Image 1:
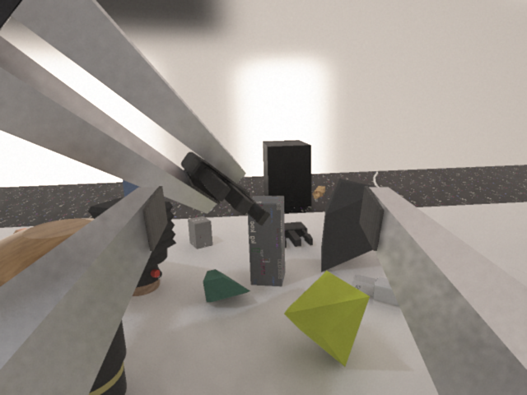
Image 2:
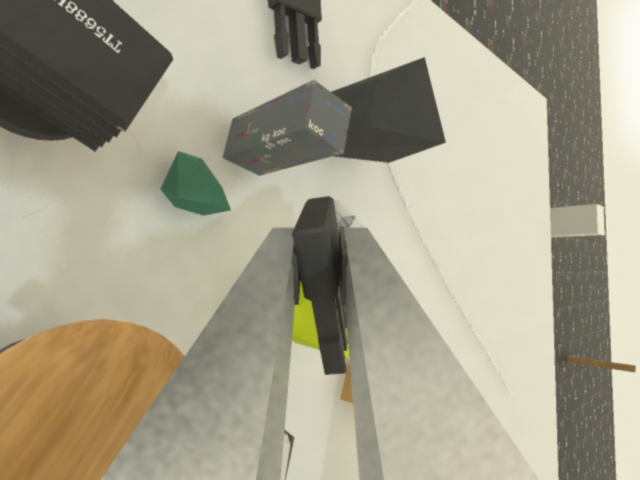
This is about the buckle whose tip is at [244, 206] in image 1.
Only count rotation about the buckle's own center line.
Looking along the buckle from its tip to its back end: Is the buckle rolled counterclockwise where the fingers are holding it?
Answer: Yes
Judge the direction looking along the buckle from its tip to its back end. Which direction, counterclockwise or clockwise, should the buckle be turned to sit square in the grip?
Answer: Clockwise
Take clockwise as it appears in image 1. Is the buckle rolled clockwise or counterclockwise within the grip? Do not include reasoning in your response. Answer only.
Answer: Counterclockwise
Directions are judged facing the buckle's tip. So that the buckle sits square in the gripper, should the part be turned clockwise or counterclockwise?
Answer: Clockwise
